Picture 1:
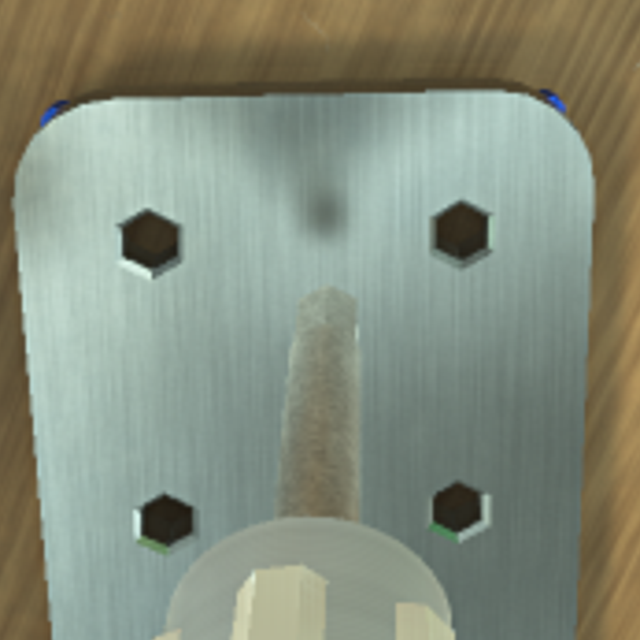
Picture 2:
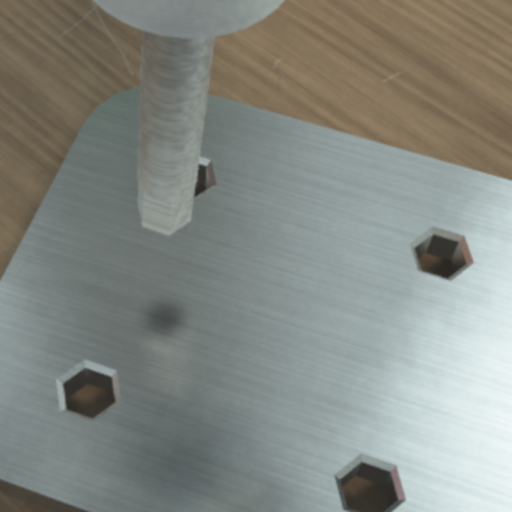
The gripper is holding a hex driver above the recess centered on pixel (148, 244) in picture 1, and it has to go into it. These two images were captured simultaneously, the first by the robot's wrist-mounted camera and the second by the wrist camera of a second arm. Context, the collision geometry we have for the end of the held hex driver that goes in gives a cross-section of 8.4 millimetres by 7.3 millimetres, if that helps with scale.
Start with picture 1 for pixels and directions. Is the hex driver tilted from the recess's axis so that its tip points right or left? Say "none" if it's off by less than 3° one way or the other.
none
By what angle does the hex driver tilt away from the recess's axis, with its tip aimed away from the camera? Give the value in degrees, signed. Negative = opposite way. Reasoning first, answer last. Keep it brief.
If it were straight, the hex driver would be seen about 27° from end-on
It's seen about 31° from end-on
Its back end leans 31 - 27 = 4° away from the camera, so its tip points toward the camera
Final answer: -4
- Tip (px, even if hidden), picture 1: (327, 311)
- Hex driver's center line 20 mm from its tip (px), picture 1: (322, 405)
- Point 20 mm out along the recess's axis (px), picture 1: (127, 311)
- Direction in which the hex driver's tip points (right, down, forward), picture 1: [-0.02, -0.32, 0.95]
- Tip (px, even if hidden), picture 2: (164, 213)
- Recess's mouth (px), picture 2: (88, 390)
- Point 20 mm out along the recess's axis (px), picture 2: (79, 325)
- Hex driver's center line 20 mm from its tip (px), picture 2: (170, 133)
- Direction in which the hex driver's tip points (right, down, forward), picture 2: [-0.04, 0.41, 0.91]
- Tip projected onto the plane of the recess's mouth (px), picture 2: (164, 269)
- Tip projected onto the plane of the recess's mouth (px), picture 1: (326, 259)
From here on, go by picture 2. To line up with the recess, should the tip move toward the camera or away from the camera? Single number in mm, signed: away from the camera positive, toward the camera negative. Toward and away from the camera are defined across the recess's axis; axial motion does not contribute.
-20.8
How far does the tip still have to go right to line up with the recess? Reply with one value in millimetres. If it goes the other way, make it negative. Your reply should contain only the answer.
-13.1
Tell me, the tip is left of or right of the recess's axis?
Right
